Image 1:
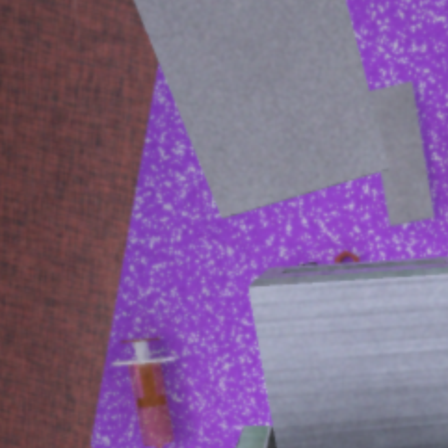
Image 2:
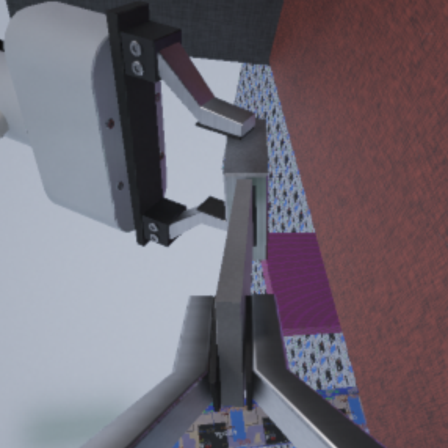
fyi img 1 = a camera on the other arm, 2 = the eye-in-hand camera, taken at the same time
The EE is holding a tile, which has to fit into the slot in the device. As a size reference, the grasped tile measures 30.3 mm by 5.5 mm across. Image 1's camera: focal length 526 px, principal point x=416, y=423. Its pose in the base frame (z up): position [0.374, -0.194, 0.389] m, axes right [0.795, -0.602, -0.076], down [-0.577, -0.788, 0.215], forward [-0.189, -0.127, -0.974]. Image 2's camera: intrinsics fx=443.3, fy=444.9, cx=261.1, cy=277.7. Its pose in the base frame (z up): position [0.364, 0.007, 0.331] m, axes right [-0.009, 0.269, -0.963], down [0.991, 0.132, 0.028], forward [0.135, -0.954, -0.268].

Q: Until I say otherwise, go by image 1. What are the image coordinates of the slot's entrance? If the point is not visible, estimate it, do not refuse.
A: x=365, y=265

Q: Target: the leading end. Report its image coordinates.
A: x=307, y=193

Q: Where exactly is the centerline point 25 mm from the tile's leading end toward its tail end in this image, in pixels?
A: x=251, y=25

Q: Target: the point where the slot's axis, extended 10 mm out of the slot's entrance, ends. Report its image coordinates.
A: x=360, y=209

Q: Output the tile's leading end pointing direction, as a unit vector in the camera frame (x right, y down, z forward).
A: [0.26, 0.86, 0.43]

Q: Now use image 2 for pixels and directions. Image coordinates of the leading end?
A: x=245, y=217

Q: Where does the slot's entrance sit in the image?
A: x=249, y=217

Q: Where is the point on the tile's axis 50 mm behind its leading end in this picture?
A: x=238, y=282

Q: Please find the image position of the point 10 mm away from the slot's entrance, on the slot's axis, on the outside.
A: x=249, y=231

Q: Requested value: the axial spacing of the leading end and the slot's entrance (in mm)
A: 13.1 mm

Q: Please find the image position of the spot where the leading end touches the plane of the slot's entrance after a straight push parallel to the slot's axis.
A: x=245, y=198

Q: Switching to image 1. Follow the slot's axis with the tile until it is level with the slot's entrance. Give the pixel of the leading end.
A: x=316, y=269

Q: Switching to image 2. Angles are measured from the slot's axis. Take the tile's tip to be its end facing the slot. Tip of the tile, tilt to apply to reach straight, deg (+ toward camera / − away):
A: 12°

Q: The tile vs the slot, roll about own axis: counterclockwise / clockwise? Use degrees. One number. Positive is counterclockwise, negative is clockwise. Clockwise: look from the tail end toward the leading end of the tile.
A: 0

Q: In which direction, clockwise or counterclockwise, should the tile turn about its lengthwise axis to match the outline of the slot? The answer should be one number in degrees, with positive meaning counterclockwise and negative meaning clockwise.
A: 0

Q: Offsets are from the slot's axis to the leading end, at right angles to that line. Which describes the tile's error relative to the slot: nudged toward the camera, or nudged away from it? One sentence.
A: It's nudged toward the camera.

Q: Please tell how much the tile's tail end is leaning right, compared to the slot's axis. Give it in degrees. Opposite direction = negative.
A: -2

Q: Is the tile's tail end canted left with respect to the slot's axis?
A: Yes
